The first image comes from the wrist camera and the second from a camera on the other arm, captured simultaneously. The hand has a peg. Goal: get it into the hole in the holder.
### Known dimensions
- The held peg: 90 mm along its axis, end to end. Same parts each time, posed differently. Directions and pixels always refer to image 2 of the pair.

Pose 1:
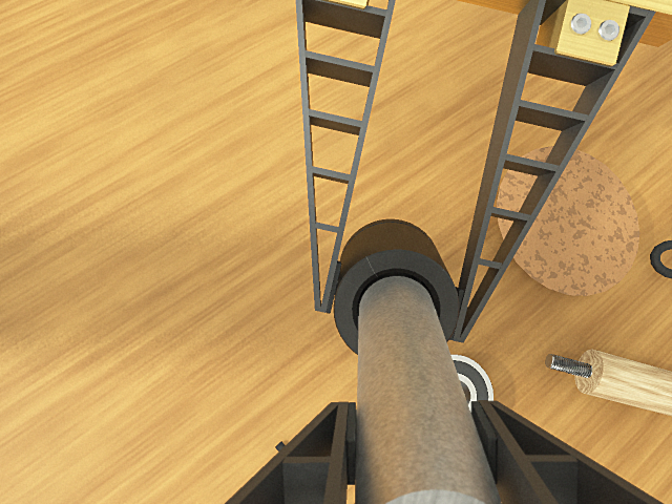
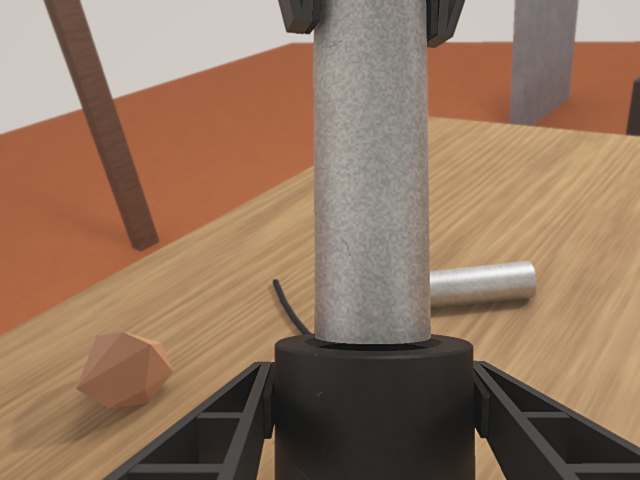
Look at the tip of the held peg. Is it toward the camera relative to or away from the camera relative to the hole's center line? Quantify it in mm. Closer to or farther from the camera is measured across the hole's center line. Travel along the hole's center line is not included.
0 mm

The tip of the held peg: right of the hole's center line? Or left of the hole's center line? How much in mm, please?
0 mm

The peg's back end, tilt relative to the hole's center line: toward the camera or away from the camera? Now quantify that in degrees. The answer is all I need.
0 deg

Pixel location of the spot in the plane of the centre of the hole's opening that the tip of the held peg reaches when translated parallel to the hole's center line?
(372,341)

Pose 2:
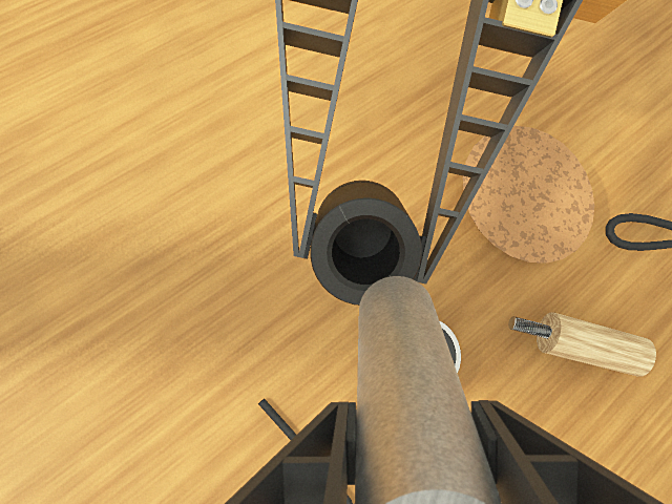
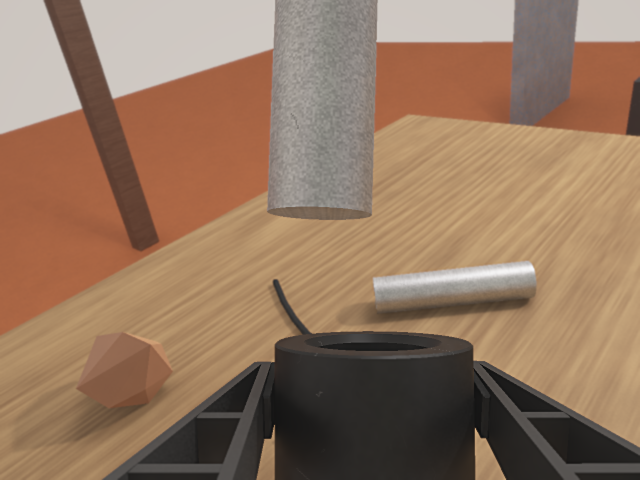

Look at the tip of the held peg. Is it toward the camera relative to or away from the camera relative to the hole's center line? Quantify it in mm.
8 mm away

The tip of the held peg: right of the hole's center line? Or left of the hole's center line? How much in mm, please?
10 mm left

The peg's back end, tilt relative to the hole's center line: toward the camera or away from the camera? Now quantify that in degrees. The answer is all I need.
1 deg away

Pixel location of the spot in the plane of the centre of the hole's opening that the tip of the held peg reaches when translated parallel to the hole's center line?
(320,336)

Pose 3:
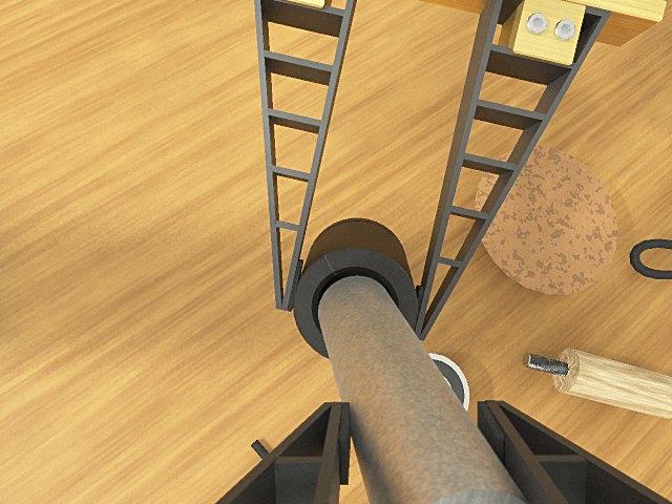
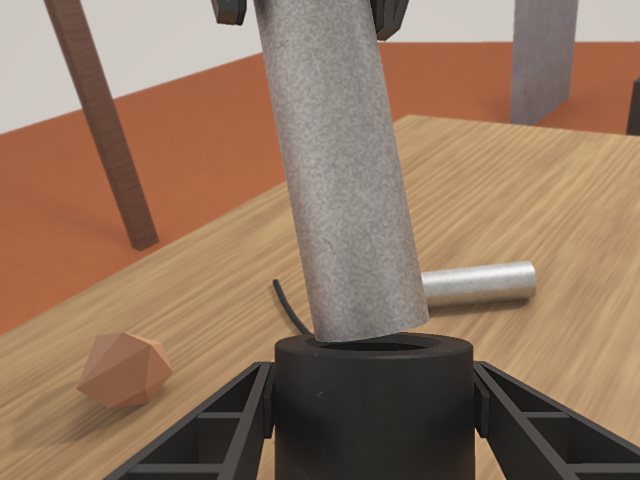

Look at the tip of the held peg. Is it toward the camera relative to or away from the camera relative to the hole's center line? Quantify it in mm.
0 mm

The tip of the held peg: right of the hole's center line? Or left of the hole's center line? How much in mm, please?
0 mm

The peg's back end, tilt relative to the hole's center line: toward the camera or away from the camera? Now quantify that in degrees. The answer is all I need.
3 deg toward

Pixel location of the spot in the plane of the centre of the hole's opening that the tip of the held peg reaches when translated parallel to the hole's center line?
(372,341)

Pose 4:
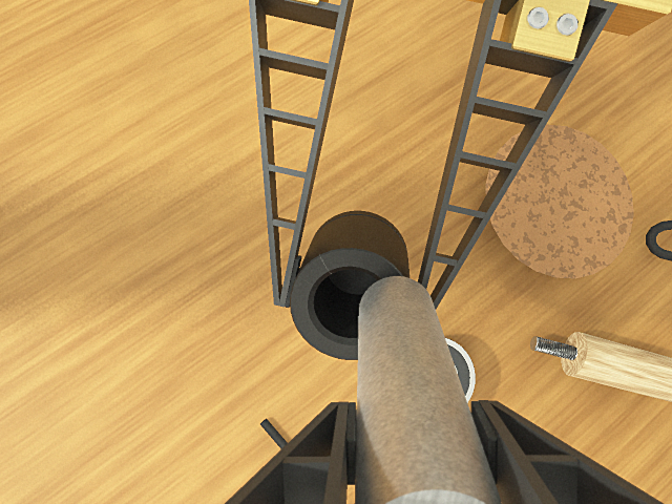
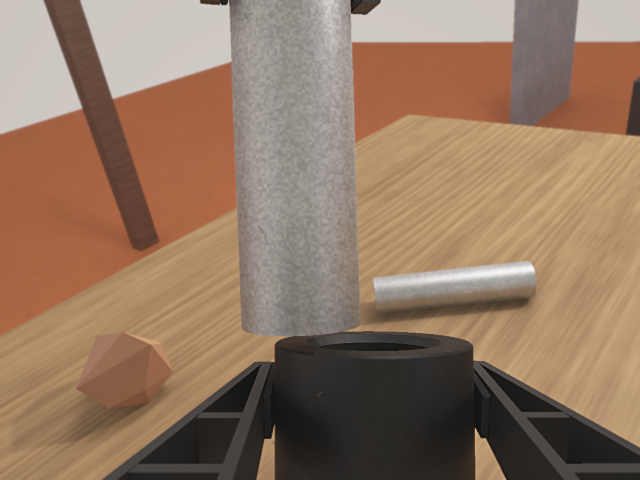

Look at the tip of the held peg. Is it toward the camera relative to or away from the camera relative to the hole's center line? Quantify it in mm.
3 mm toward

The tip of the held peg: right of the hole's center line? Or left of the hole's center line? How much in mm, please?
13 mm left

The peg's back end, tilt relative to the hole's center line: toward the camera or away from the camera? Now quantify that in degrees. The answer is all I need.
4 deg toward

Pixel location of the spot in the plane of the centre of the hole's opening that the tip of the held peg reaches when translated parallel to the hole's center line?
(301,343)

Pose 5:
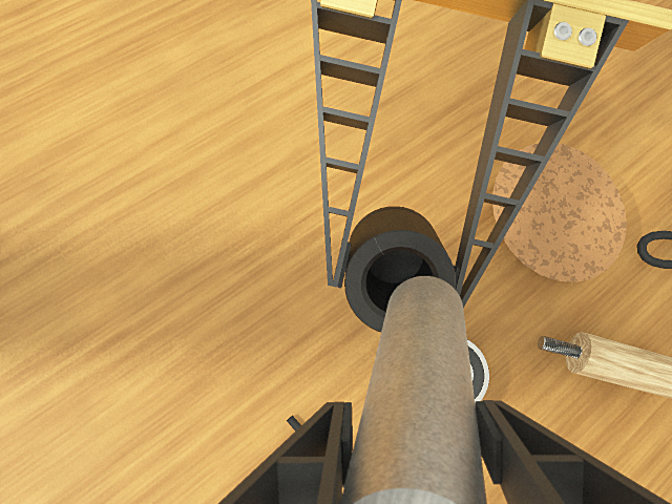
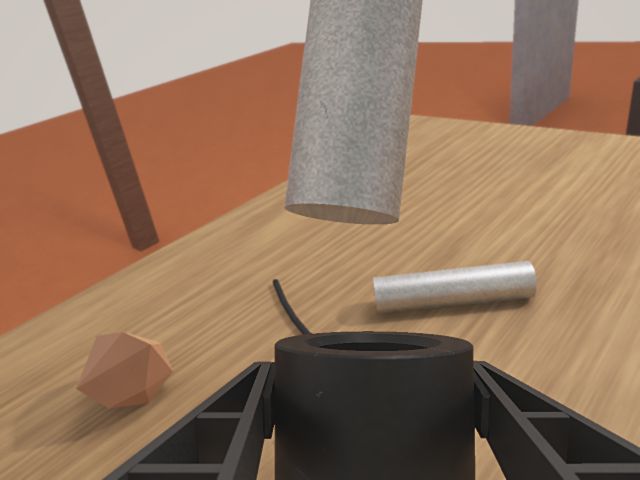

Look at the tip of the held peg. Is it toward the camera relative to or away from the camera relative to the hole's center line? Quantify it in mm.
1 mm toward

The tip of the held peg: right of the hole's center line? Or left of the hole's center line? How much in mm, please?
6 mm left

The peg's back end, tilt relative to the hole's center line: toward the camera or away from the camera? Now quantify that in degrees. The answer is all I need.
2 deg away

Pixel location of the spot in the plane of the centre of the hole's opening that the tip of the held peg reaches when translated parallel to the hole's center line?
(342,342)
